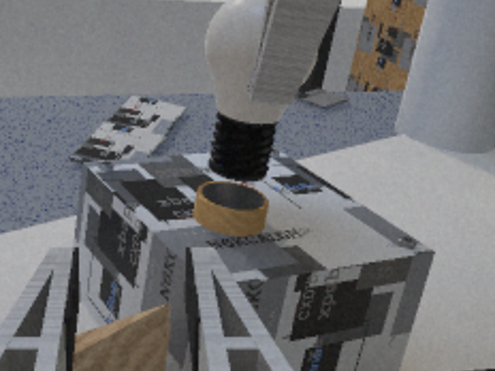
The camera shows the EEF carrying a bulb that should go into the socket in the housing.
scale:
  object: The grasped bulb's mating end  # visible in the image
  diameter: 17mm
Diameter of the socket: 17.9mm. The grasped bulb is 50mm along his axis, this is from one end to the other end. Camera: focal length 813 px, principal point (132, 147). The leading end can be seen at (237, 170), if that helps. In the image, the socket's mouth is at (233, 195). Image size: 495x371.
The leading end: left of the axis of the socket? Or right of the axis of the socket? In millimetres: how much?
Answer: 0 mm

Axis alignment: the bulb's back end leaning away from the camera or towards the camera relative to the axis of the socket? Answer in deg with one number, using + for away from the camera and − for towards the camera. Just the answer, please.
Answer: 0.0

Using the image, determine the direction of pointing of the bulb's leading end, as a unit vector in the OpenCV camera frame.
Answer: [-0.13, 0.92, 0.36]

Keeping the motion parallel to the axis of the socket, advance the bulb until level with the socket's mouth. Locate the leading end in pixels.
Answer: (232, 195)
